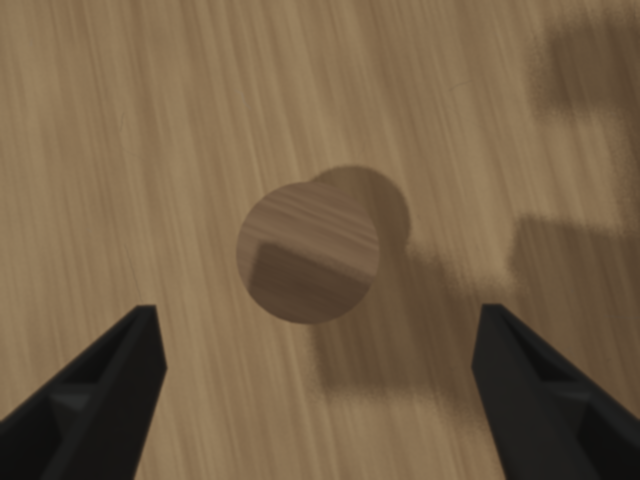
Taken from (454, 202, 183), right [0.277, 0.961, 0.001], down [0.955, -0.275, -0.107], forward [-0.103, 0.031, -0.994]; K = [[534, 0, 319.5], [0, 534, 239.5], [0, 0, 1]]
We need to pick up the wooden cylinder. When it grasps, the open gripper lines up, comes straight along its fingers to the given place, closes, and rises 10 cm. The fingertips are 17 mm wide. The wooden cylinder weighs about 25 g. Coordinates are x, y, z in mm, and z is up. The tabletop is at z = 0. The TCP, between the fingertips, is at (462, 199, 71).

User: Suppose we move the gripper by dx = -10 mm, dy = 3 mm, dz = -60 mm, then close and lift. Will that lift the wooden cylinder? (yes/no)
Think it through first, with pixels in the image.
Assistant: Open fingertips: (218, 291) and (421, 290)
Their height above the table: 12 mm
Way in: clear.
The fingers overlap it by 22 mm from their tips.
Width at the pads: 39 mm
Once gripped, the pads press on it about 15° from head-on.
Weight: about 25 g
Center of mass: (308, 256)
The pads can hold that.
Answer: yes

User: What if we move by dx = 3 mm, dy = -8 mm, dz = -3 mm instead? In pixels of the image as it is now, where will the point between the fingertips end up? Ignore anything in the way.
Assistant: (286, 361)

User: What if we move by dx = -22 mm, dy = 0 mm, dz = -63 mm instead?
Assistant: (300, 256)

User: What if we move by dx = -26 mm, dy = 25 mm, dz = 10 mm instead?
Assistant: (408, 172)

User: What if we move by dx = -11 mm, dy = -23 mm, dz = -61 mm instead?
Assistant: (240, 311)

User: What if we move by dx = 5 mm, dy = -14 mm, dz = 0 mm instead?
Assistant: (262, 381)

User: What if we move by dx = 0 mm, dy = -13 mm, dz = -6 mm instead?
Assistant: (260, 352)

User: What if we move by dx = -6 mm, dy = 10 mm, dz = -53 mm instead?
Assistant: (346, 296)
